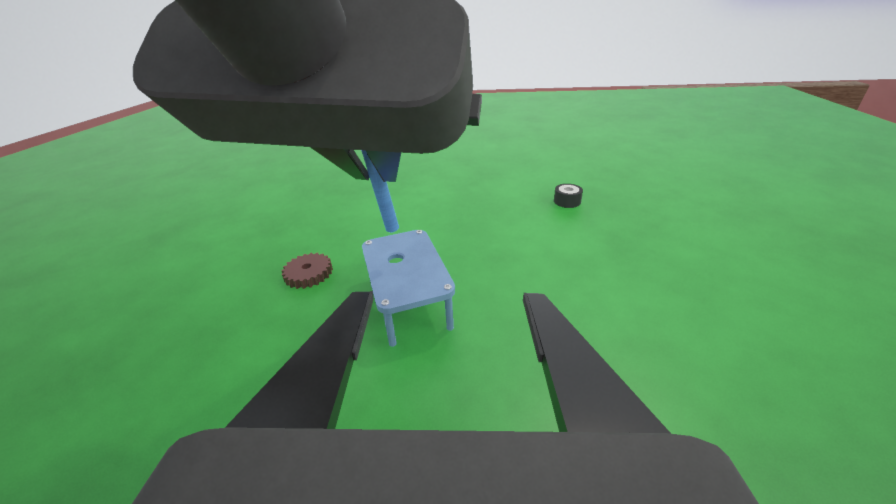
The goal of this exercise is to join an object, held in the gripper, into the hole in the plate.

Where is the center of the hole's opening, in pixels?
(395,257)
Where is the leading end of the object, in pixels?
(392,228)
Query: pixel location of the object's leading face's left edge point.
(387,230)
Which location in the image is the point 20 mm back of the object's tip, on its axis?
(385,204)
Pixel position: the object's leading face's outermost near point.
(393,232)
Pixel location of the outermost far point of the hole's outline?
(394,253)
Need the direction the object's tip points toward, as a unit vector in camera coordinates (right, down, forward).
[0.15, 0.77, 0.62]
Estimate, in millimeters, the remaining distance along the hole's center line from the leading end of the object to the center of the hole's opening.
28.7 mm
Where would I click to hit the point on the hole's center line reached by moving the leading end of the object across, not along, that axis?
(390,223)
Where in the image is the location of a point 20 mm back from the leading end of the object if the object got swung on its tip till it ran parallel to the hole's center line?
(388,202)
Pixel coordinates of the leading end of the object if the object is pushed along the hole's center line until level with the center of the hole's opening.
(397,263)
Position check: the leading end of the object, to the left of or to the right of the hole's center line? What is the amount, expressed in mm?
1.1 mm right
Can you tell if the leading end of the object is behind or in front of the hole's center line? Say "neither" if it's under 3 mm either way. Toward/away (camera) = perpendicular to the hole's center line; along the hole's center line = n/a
In front
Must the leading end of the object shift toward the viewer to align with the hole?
No
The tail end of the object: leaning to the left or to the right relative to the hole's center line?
Left
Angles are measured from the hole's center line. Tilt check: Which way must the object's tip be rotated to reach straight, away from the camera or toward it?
The tip must be rotated 5.2° toward the camera.
